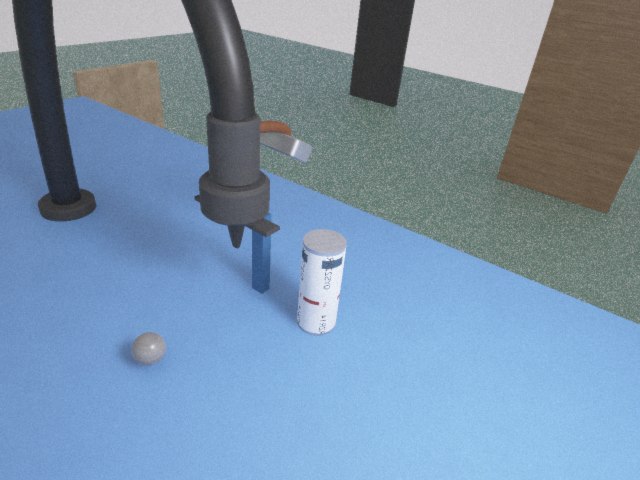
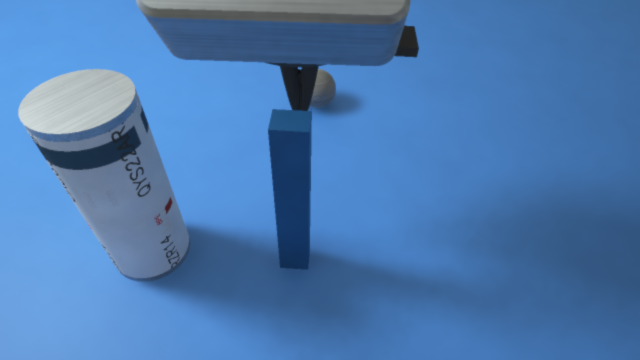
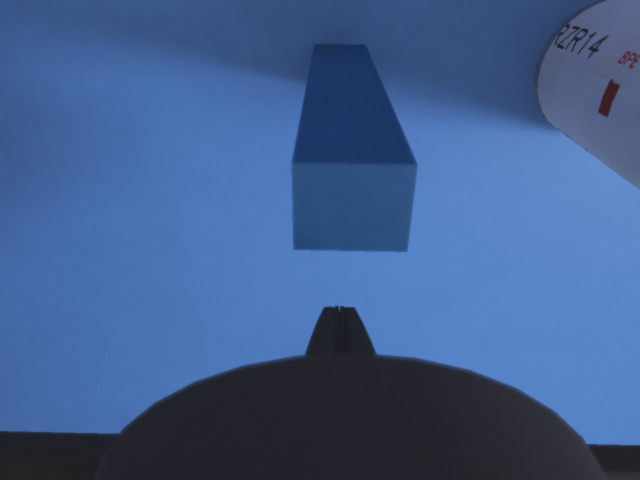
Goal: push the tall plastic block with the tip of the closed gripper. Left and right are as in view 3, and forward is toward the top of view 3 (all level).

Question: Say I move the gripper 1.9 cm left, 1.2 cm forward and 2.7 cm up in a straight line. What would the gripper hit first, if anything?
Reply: Nothing
